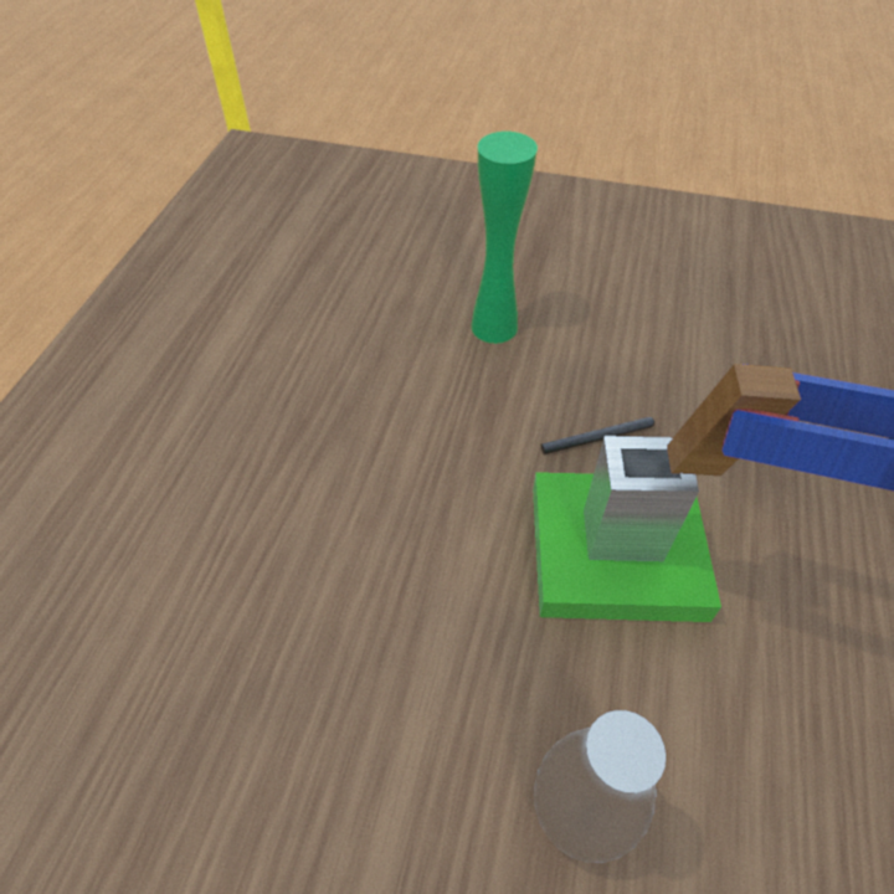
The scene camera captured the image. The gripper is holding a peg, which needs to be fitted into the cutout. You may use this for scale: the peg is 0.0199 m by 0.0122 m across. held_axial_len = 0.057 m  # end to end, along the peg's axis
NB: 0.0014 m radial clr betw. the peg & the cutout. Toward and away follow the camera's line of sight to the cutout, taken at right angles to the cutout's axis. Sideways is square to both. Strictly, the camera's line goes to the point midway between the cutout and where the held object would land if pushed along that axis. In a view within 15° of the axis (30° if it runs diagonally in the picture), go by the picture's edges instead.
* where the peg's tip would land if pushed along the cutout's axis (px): (684, 478)
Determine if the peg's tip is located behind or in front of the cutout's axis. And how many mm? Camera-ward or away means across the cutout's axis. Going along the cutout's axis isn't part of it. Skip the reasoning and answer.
0.7 mm in front
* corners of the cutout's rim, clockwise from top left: (620, 447), (675, 449), (681, 479), (624, 477)
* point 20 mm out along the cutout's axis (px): (662, 432)
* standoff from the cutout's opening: 10.9 mm
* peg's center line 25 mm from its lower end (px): (722, 429)
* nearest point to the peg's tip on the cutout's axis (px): (656, 447)
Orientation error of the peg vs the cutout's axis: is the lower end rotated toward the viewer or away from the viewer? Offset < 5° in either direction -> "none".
none
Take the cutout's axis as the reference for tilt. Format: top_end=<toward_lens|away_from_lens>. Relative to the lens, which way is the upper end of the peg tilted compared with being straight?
top_end=toward_lens
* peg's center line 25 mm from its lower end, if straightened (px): (711, 421)
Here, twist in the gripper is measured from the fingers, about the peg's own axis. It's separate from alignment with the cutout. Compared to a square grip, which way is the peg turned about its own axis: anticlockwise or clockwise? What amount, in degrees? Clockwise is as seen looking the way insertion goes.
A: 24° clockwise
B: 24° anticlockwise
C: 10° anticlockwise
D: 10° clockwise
B
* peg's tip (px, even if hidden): (692, 462)
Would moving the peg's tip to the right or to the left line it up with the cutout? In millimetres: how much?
14.5 mm left
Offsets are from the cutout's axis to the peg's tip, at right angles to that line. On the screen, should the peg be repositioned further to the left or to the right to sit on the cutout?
It should be repositioned further to the left.
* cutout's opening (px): (650, 463)
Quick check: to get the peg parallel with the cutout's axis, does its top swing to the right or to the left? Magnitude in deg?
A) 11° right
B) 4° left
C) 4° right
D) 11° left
D
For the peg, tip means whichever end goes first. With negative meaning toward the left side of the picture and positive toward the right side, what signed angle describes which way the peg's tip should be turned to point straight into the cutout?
+11°
